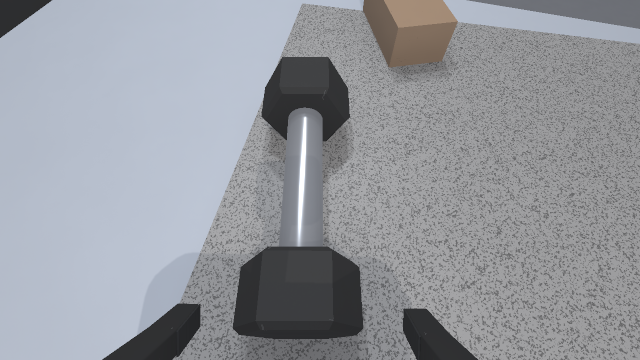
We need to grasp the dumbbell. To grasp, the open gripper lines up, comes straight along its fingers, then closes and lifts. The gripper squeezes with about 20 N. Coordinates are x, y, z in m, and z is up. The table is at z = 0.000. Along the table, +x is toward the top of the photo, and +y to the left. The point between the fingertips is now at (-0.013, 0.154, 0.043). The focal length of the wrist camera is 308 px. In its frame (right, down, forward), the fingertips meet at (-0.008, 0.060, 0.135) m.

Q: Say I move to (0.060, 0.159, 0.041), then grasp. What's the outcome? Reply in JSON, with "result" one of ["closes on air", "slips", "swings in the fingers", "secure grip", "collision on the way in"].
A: {"result": "slips"}

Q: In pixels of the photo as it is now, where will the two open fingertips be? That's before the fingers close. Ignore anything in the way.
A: (218, 176) and (375, 179)
